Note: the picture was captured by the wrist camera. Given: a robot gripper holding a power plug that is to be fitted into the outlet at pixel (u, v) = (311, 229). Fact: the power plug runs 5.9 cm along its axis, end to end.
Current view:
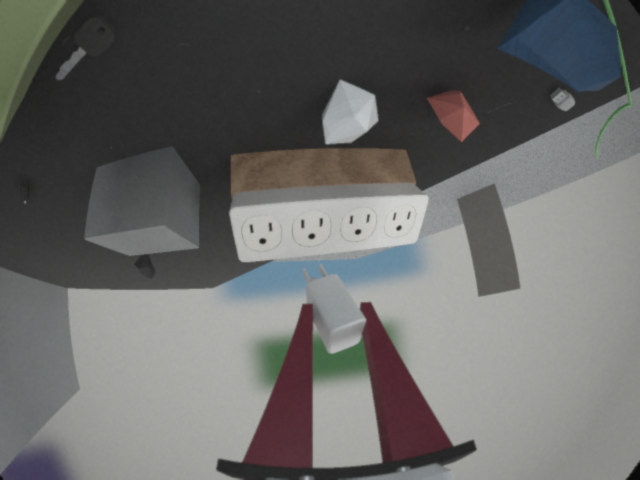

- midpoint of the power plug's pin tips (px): [311, 273]
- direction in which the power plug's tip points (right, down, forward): [-0.37, -0.57, 0.73]
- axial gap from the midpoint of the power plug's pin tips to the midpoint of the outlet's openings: 8 mm
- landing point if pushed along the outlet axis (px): [310, 266]
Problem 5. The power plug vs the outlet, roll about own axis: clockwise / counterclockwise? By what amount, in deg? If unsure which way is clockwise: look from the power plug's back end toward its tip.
1° counterclockwise
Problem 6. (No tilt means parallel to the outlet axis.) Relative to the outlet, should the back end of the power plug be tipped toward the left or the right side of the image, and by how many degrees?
Toward the left side, 10 degrees
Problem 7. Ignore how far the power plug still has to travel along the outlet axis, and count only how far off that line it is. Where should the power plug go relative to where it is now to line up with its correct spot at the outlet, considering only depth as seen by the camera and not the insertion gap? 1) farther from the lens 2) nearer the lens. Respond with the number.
2
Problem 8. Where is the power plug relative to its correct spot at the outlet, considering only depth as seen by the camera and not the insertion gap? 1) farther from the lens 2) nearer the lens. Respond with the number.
1
